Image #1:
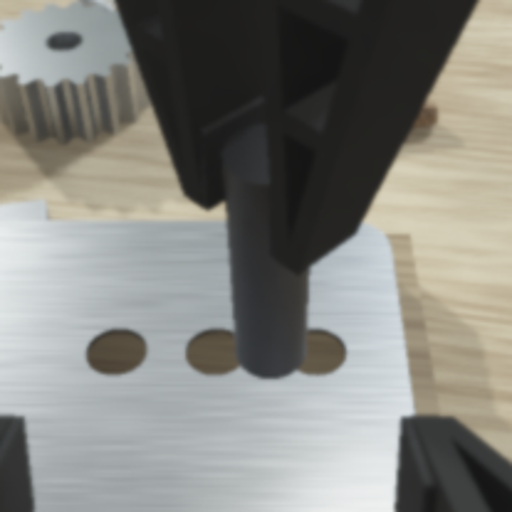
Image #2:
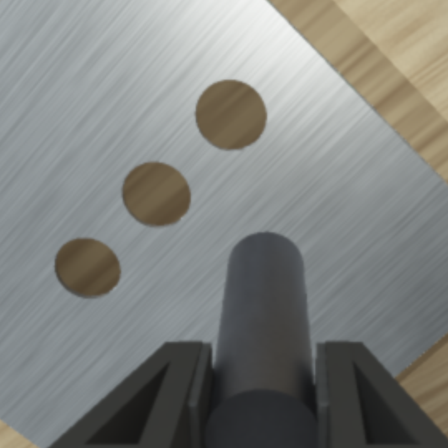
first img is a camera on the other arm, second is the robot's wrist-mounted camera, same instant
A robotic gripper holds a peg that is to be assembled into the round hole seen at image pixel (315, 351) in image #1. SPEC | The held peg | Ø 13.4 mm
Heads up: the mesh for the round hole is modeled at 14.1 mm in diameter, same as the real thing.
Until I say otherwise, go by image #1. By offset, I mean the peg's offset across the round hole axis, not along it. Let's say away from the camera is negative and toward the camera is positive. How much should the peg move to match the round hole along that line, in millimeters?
-21.1 mm
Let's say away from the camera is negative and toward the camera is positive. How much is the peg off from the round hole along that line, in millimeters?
+21.1 mm
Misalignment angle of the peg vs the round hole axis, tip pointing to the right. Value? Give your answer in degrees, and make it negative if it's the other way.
+0.5
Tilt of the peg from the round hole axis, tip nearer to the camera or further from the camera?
further
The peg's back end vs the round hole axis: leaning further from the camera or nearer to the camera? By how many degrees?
nearer, 3.2 degrees
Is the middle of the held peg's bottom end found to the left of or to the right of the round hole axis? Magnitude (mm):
left, 9.2 mm
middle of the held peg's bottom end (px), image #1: (270, 350)
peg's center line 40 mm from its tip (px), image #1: (268, 192)
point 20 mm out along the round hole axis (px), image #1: (320, 290)
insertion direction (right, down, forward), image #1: [0.01, 0.66, 0.75]
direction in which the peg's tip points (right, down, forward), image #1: [0.03, 0.61, 0.79]
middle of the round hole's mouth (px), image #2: (231, 116)
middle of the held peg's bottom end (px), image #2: (265, 267)
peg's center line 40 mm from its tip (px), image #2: (262, 399)
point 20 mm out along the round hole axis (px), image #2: (221, 137)
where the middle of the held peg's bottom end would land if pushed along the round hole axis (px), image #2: (270, 221)
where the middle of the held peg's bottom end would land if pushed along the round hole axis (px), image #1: (270, 426)
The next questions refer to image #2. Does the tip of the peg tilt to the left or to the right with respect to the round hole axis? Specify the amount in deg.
left, 1.8 degrees
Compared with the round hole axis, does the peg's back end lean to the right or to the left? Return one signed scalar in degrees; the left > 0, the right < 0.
-1.8
